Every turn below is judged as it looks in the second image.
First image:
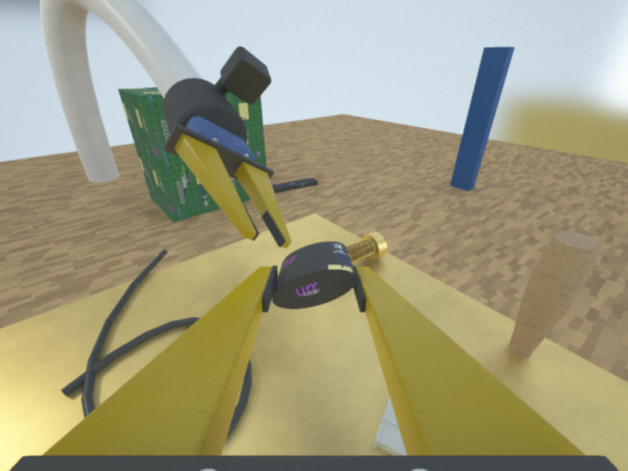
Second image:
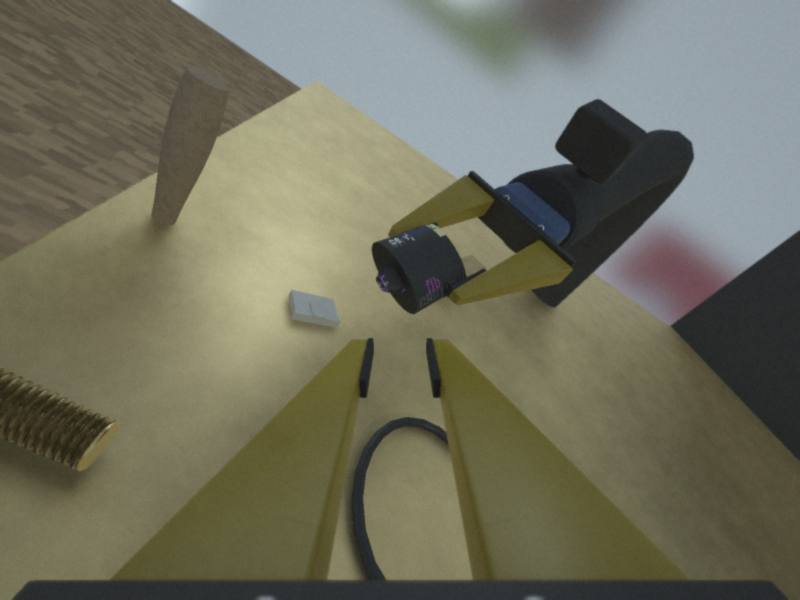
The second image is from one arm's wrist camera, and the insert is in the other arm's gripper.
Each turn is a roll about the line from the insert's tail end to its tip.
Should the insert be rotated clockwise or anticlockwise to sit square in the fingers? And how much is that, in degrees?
17° anticlockwise
